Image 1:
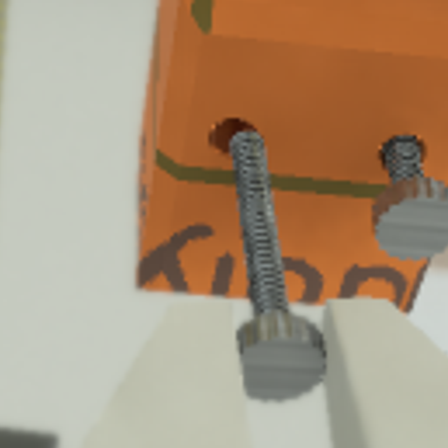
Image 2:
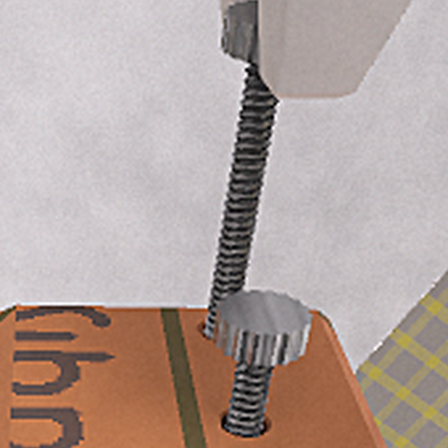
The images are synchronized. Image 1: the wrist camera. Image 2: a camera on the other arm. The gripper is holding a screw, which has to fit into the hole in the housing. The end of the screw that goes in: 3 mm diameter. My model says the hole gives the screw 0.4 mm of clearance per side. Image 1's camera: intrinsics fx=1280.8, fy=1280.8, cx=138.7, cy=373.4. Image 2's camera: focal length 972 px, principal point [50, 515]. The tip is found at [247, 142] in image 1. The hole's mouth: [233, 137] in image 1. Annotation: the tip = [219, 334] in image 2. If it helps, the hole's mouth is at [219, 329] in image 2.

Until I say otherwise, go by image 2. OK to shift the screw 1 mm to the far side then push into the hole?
Yes. It's already straight, so go ahead.
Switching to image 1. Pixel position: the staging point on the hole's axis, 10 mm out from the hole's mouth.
[237, 211]
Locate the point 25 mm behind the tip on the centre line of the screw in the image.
[275, 345]
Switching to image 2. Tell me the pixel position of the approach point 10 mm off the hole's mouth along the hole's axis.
[234, 228]
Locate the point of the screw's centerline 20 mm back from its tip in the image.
[256, 117]
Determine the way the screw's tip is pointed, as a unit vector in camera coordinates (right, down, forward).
[-0.03, 0.74, 0.67]
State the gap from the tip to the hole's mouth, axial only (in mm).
0 mm
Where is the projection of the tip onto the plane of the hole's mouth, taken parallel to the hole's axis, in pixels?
[219, 336]
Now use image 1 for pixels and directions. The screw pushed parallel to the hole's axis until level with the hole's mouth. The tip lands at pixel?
[246, 141]
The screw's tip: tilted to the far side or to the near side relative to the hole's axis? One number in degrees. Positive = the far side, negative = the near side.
0
